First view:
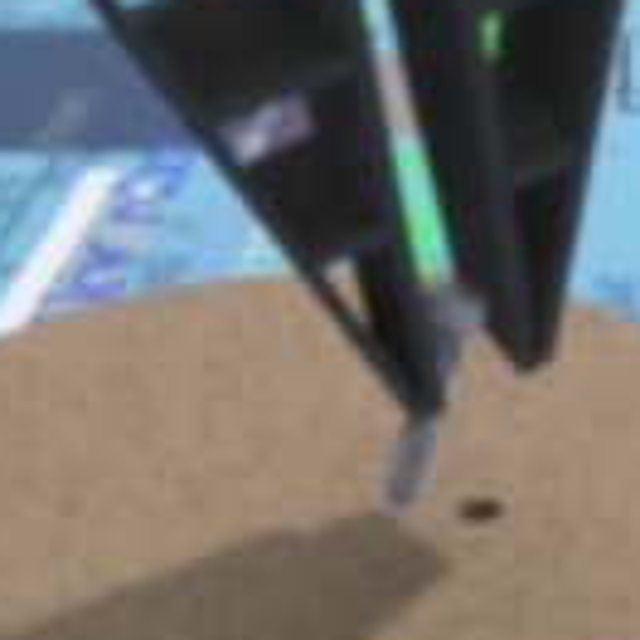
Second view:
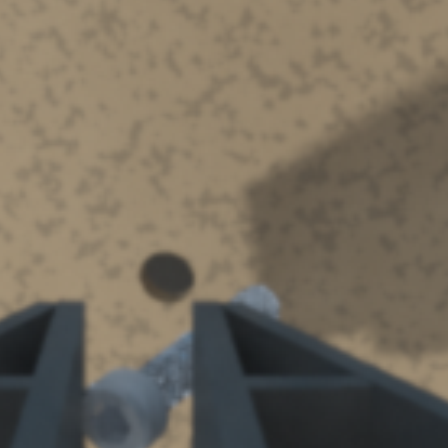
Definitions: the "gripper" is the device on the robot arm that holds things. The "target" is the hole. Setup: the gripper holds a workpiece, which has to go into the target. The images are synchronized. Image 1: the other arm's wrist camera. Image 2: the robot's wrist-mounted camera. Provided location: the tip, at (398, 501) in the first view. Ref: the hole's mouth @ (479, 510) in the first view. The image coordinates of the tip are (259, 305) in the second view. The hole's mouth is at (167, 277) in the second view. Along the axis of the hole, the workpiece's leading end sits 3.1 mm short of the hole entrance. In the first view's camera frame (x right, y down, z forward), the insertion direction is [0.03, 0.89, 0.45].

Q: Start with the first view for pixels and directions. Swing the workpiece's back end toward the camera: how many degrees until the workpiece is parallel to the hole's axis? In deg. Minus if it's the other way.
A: 7

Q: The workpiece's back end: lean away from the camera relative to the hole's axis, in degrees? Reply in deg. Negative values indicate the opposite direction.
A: 7

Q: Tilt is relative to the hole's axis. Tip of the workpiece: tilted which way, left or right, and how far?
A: 18° to the left

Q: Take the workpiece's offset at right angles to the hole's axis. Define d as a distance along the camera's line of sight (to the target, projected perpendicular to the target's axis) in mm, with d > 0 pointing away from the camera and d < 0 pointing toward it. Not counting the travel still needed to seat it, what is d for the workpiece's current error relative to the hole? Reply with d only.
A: -2.8

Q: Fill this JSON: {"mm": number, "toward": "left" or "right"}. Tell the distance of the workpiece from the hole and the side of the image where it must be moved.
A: {"mm": 8.3, "toward": "right"}

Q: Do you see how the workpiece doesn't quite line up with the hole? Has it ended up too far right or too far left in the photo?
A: It's ended up too far left.

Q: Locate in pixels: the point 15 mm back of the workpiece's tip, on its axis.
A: (437, 366)

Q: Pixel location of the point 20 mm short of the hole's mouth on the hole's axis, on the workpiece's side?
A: (473, 335)

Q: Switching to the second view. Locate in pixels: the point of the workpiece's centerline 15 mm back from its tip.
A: (169, 378)

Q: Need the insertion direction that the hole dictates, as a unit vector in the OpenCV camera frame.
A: [0.23, -0.32, 0.92]

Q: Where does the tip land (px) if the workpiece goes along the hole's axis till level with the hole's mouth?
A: (265, 291)

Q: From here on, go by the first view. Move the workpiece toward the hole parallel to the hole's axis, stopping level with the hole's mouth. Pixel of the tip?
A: (400, 527)

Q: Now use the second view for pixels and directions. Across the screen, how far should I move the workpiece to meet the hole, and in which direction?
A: 8.3 mm to the left
